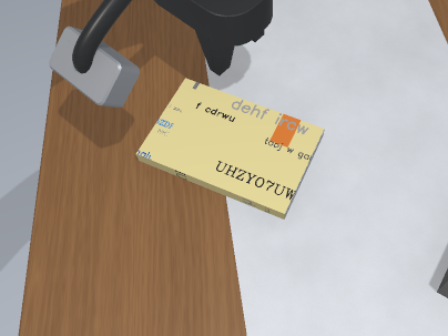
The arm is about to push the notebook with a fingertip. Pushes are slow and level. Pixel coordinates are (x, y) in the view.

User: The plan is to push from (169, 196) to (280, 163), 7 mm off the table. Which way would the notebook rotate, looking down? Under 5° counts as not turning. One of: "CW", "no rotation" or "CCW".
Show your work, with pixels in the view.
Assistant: In the view, it goes mostly right.
The center of mass is at (231, 144).
The push's line passes below the center of mass.
Pushing right, below the center of mass, turns it counterclockwise.
Answer: CCW
